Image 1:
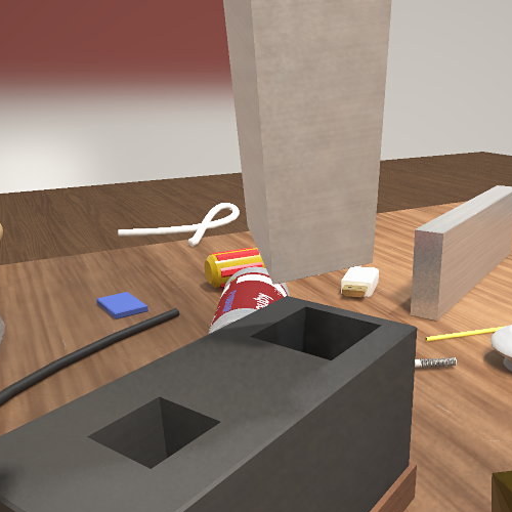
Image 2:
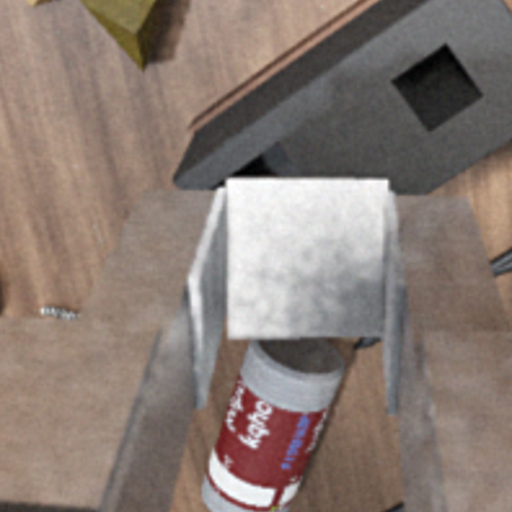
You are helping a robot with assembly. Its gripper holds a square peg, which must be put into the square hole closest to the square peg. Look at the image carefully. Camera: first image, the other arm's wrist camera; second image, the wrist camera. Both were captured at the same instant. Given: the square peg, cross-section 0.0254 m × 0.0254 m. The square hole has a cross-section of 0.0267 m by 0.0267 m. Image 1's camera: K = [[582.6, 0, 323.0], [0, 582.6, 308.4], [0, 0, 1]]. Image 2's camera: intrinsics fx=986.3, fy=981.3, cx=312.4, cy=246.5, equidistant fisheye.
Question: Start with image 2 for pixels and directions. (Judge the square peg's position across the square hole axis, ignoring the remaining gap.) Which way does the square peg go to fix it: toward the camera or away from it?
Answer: Away from the camera, 4.2 mm.
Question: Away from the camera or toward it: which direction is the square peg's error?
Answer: Toward the camera.
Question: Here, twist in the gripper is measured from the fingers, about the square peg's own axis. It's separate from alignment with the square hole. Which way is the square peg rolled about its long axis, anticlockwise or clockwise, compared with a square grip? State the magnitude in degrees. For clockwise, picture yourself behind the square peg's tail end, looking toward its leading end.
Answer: anticlockwise, 1 degree
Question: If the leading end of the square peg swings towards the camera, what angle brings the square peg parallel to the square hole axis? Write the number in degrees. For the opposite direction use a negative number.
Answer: +21
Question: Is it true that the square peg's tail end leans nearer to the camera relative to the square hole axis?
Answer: yes
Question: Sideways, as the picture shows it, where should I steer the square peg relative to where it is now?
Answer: Further left
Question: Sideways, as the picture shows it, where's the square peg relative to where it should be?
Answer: Too far right
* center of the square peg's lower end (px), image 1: (307, 246)
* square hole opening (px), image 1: (317, 330)
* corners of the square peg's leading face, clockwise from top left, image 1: (251, 229), (335, 213), (368, 263), (275, 284)
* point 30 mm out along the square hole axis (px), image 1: (316, 225)
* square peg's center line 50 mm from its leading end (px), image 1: (303, 42)
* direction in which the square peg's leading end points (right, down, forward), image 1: [0.00, 0.73, 0.68]
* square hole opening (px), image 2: (268, 203)
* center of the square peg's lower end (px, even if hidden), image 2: (275, 226)
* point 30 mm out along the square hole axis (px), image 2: (260, 245)
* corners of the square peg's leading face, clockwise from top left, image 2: (229, 181), (320, 181), (319, 271), (229, 271)
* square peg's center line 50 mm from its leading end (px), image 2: (287, 238)
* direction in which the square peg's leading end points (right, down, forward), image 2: [-0.09, -0.07, 0.99]
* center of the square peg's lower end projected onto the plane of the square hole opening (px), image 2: (280, 191)
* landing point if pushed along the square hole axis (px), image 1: (309, 337)
